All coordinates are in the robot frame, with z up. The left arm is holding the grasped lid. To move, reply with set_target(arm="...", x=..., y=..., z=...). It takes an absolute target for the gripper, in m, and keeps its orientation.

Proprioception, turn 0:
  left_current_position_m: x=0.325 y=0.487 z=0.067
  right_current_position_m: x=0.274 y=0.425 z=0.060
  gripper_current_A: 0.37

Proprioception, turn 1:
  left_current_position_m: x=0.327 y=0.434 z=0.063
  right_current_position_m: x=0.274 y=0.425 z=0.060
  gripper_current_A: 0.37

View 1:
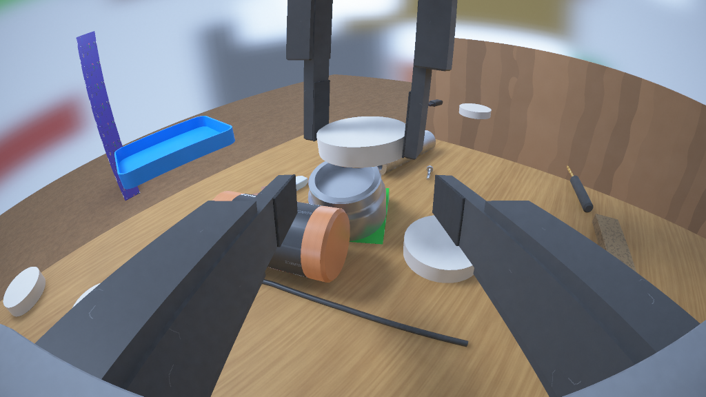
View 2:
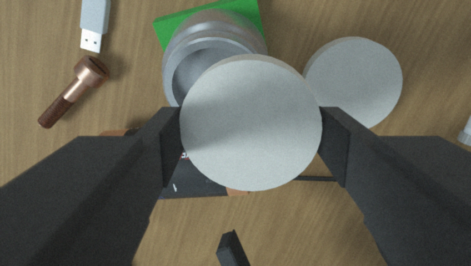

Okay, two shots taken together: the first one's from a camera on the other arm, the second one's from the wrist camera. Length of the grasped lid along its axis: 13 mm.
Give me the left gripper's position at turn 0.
x=0.325 y=0.487 z=0.067

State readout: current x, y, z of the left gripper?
x=0.327 y=0.434 z=0.063

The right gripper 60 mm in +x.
set_target(arm="right", x=0.334, y=0.425, z=0.060)
